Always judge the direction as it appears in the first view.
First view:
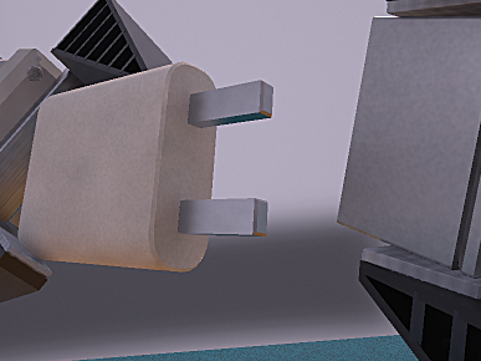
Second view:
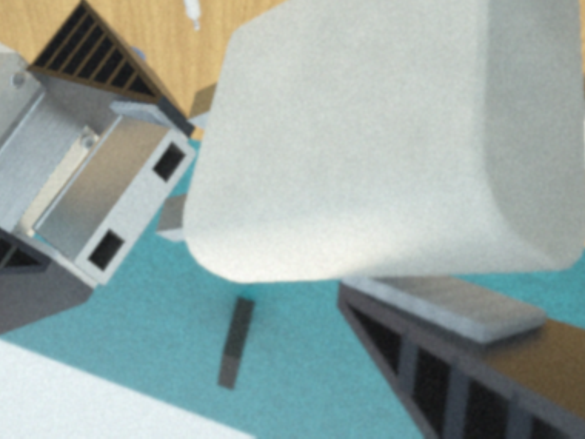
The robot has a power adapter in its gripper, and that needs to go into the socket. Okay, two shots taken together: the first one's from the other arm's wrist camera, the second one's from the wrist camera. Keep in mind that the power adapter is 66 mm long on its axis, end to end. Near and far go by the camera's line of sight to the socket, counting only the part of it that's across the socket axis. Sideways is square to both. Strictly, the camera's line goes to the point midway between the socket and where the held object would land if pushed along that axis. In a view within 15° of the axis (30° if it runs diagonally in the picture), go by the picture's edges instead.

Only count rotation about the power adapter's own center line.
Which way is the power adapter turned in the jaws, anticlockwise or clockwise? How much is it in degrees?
24° anticlockwise
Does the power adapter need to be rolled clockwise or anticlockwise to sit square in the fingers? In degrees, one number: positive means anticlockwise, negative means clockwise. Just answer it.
-24
